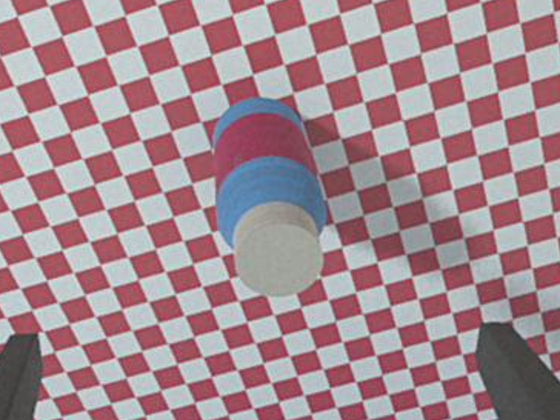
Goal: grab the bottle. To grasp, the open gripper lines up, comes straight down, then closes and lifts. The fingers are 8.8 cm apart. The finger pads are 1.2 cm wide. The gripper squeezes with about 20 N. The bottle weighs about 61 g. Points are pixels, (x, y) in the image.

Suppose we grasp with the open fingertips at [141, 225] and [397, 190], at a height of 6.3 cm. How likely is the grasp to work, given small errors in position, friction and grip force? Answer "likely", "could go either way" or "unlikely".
could go either way
